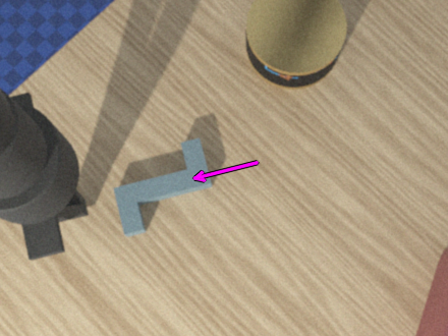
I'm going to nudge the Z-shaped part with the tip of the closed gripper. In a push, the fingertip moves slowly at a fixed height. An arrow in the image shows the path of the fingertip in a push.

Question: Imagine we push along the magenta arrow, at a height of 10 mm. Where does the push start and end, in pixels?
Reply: From (256, 162) to (195, 178)

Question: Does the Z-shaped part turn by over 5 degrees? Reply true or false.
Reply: false
